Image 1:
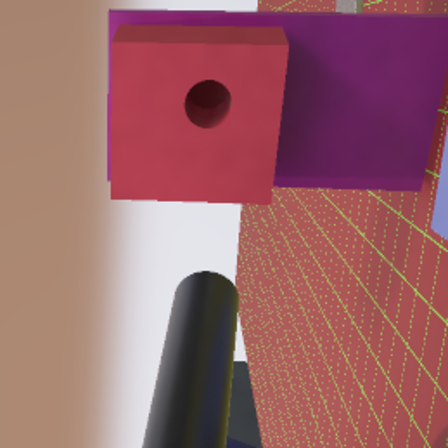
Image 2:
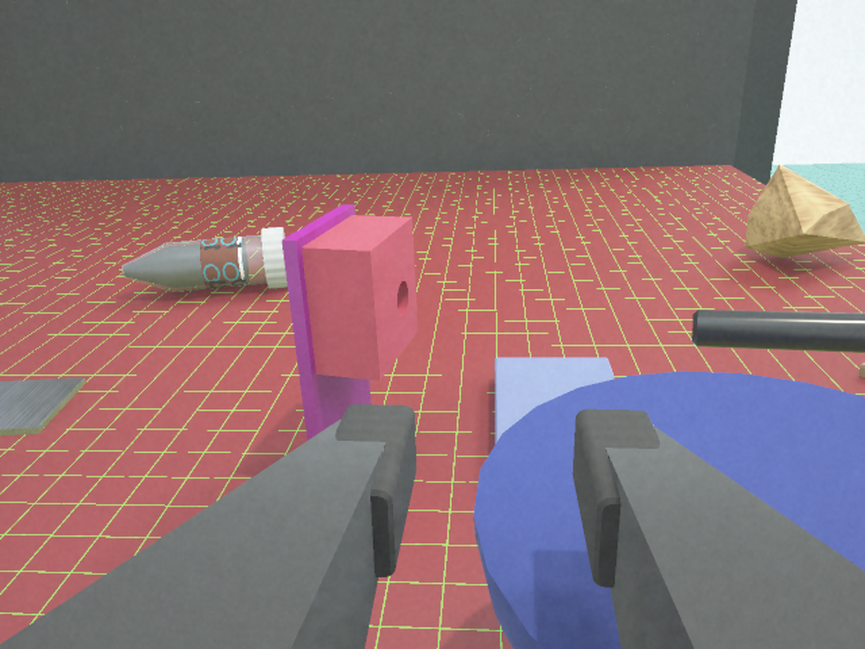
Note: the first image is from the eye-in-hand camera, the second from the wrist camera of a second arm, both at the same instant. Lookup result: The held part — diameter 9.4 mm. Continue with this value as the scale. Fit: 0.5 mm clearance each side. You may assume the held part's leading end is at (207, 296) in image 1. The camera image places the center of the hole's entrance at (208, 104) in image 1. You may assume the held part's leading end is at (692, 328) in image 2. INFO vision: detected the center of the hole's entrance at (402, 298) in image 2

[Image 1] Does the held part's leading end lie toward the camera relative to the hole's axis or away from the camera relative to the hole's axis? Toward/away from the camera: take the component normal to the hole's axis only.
away
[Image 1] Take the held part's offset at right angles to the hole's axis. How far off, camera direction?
6.3 mm too far from the camera.
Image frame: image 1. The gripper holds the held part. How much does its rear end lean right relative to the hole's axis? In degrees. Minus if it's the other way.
-4
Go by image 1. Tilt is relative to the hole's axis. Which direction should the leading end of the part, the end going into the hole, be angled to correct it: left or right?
left
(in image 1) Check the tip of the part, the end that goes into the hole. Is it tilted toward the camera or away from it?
Toward the camera
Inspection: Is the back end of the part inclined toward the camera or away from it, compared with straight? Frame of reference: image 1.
The back end is inclined 3° away from the camera.
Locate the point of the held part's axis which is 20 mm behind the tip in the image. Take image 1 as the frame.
(195, 373)
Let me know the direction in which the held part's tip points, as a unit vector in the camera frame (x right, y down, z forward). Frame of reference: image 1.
[0.18, -0.59, 0.78]
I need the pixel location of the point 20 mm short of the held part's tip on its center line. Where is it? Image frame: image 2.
(779, 330)
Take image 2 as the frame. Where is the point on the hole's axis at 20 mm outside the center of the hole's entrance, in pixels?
(468, 303)
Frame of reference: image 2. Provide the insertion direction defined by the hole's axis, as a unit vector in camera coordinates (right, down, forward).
[-0.96, -0.08, 0.27]
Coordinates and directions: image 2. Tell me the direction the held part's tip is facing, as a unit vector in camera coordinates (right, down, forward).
[-0.94, -0.03, 0.35]
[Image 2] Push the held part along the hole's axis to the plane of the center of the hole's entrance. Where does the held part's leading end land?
(395, 306)
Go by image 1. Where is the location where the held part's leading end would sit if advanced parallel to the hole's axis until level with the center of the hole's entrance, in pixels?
(206, 133)
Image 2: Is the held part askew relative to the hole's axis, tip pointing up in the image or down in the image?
down
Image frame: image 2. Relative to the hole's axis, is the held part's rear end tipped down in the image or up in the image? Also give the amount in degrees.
3° up
